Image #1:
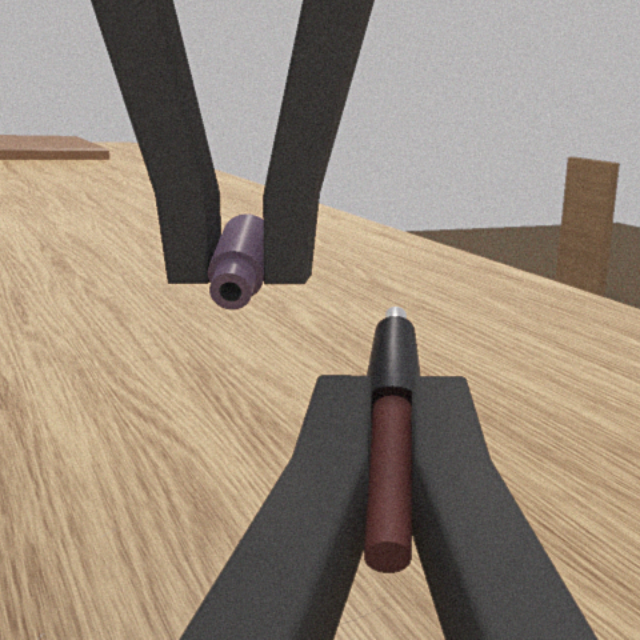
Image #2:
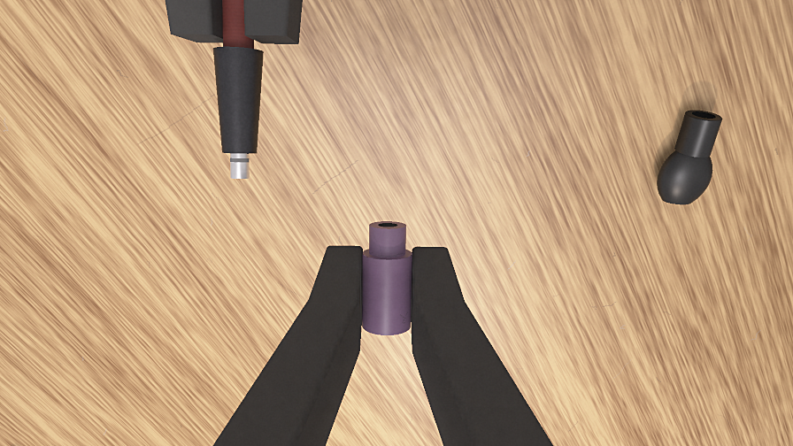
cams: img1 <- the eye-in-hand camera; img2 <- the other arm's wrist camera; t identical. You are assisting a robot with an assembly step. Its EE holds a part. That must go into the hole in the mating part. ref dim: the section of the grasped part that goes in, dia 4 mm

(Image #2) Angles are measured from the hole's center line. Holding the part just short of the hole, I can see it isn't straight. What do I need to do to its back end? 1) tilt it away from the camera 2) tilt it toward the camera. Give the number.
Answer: 2

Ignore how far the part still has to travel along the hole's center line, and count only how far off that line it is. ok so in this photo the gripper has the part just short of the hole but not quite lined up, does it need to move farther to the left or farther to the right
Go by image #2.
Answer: farther to the right

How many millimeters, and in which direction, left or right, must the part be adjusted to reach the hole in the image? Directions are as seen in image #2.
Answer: 32.1 mm, right

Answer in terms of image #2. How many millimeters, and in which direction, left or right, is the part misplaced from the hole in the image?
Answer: 32.1 mm, left
